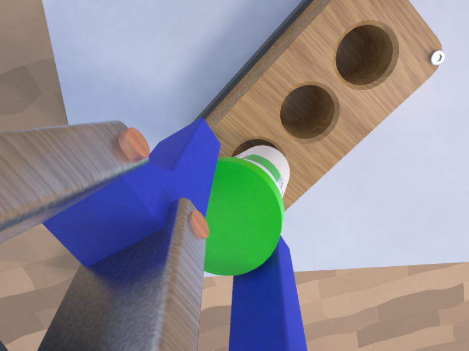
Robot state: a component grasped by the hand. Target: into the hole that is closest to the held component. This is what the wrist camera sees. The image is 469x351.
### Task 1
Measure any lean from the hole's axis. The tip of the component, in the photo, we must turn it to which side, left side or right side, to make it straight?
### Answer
left

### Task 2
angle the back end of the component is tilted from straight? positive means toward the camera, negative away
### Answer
+17.7°

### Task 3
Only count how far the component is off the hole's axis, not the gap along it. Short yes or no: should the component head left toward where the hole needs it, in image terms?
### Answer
Yes
